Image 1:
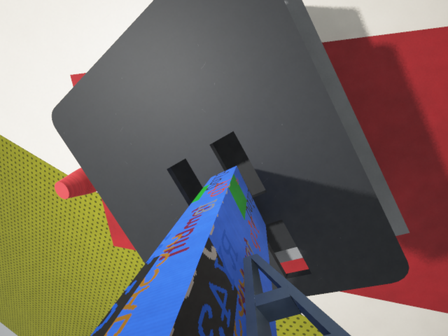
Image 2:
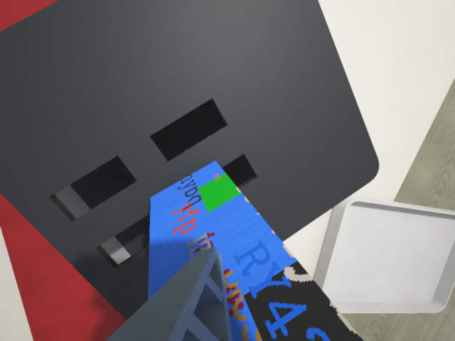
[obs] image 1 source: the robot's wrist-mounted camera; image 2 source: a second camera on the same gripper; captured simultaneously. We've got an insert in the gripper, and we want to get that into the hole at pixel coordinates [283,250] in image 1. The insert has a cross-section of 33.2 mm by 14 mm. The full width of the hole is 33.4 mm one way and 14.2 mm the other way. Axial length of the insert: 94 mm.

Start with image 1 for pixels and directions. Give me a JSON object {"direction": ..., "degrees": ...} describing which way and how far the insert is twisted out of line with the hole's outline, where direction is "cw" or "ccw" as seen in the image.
{"direction": "cw", "degrees": 3}
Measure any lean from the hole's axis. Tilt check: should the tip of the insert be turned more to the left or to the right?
right
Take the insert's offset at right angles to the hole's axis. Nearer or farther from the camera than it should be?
nearer
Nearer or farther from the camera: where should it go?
farther
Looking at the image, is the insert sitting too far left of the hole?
Yes
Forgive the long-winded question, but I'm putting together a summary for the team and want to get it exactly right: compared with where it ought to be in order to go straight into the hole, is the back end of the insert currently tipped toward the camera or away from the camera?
Toward
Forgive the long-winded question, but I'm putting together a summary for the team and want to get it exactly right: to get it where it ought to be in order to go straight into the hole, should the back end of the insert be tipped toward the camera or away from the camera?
Away
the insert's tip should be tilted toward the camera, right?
yes
